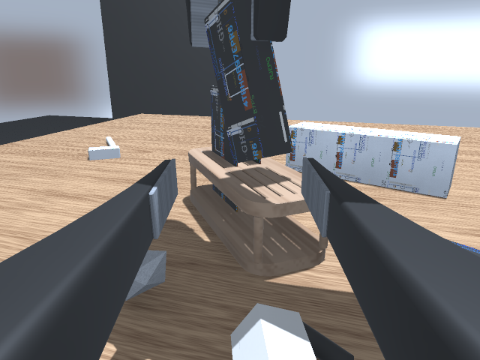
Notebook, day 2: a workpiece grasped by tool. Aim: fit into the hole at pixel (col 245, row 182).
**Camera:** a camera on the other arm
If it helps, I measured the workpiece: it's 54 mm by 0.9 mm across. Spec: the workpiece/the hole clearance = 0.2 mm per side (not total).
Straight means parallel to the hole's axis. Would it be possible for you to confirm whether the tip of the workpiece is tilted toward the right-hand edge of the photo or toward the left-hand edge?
It is tilted toward the right-hand edge.

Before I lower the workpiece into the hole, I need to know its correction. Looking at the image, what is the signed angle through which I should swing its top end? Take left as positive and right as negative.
-12°

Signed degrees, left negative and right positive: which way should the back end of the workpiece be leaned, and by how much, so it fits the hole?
+12°

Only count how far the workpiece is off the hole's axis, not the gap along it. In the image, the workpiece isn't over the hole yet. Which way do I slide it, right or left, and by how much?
Left, 7.9 mm

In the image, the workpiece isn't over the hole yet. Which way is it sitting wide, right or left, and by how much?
Right, 7.9 mm

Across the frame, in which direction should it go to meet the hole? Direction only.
left

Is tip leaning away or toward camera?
toward

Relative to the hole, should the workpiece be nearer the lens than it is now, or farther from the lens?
Farther

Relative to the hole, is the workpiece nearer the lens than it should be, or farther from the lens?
Nearer
